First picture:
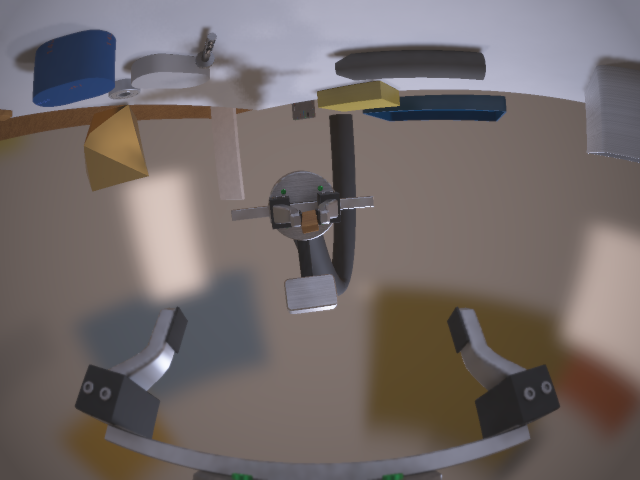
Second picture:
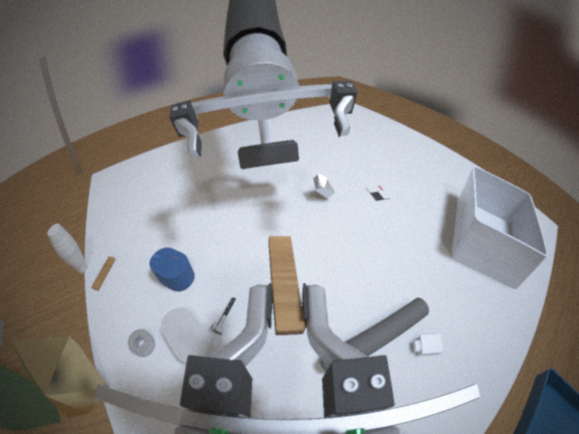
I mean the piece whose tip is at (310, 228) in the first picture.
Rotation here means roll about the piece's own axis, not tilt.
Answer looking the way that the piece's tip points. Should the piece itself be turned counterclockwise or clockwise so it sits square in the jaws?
Counterclockwise
